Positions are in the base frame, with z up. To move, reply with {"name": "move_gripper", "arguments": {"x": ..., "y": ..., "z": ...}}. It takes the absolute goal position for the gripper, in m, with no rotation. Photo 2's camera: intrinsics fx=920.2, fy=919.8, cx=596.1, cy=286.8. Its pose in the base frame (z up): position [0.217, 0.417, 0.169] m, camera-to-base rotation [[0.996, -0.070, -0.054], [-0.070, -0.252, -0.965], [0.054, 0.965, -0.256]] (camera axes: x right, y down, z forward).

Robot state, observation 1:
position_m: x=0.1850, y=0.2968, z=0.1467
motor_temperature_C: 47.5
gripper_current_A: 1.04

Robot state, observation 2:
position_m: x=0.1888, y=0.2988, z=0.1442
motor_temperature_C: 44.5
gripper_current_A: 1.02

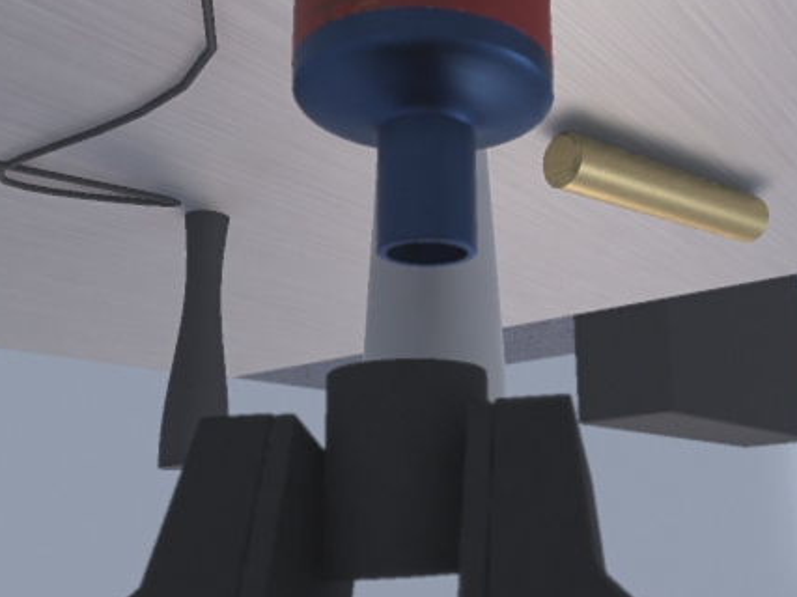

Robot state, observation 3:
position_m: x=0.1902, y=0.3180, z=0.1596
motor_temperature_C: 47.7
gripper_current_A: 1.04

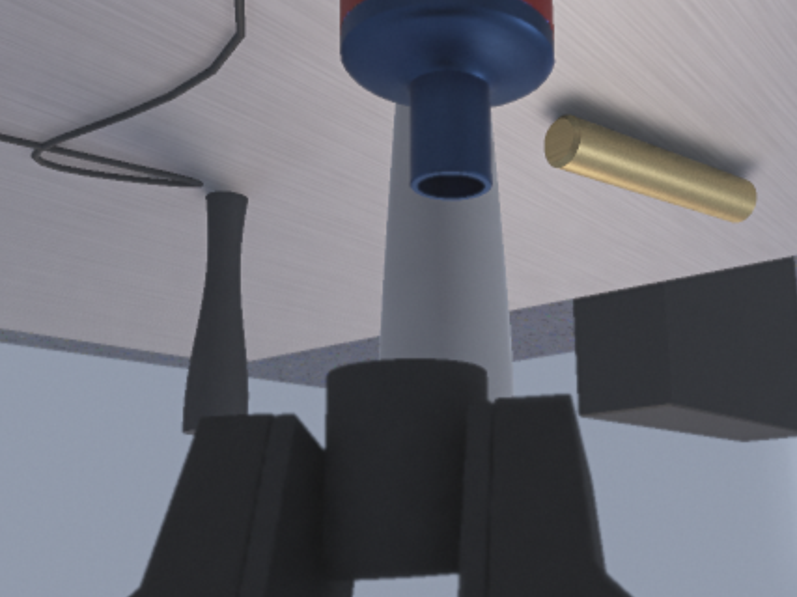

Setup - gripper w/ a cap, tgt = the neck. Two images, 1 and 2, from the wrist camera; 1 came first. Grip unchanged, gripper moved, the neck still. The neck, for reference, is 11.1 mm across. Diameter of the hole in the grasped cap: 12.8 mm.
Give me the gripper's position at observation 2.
x=0.1888, y=0.2988, z=0.1442

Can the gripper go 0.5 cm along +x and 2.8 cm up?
{"name": "move_gripper", "arguments": {"x": 0.1952, "y": 0.3180, "z": 0.1876}}
